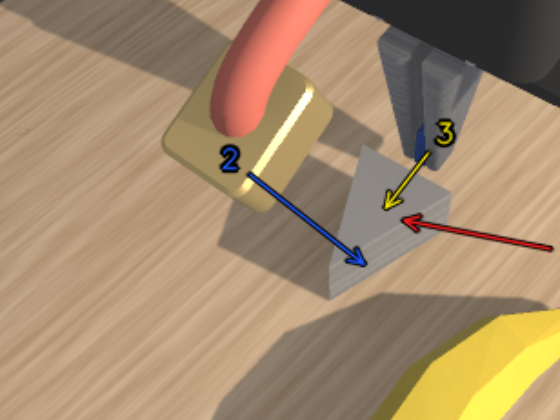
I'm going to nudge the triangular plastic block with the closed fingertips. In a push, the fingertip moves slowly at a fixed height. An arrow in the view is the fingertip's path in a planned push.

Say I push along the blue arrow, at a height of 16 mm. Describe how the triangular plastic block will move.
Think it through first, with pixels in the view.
The push goes from [249, 174] to [363, 263].
In the view, it goes mostly right.
The center of mass is at [381, 217]. Projected to the push's height, it's at [381, 211].
The push's line passes below the center of mass.
Pushing right, below the center of mass, turns it counterclockwise.
Answer: It slides, and turns counterclockwise by about 40° (seen from above).
